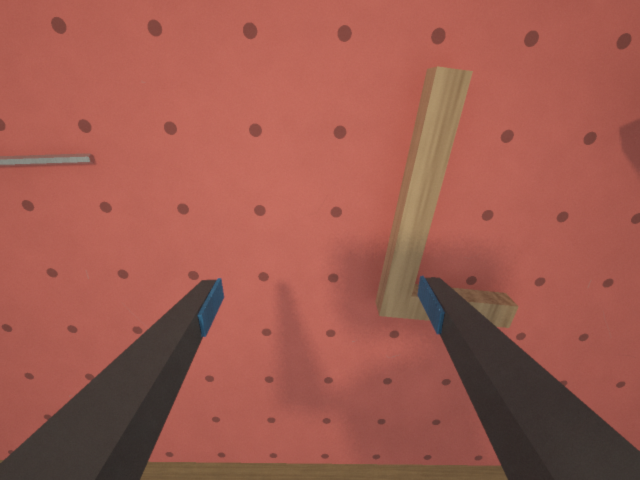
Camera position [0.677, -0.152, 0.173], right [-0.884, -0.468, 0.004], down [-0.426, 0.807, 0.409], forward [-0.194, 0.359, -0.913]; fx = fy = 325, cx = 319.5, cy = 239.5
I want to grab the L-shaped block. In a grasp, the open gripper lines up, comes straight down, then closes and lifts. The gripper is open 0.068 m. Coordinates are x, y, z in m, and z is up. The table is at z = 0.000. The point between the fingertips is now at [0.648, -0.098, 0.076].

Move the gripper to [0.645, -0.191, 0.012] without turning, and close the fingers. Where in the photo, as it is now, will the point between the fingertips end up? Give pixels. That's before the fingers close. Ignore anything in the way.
[427, 45]

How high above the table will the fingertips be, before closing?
0.012 m

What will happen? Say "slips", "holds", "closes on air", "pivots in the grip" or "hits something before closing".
closes on air
